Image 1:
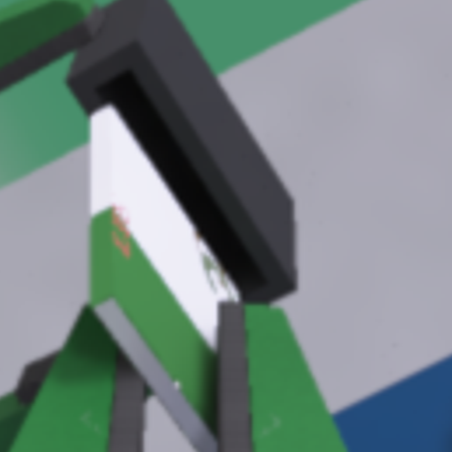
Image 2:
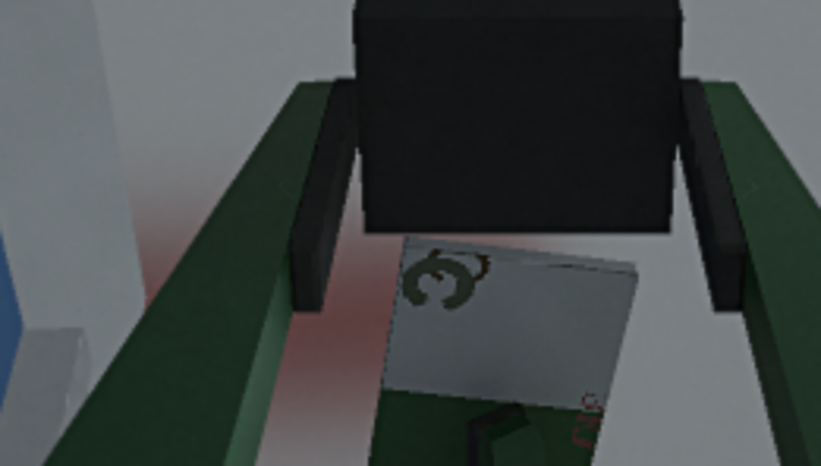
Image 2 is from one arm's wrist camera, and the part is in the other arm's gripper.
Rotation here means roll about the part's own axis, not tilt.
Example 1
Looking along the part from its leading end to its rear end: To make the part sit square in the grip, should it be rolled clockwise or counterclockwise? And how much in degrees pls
31° counterclockwise
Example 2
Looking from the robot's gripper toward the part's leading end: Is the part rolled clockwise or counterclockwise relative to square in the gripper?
Counterclockwise
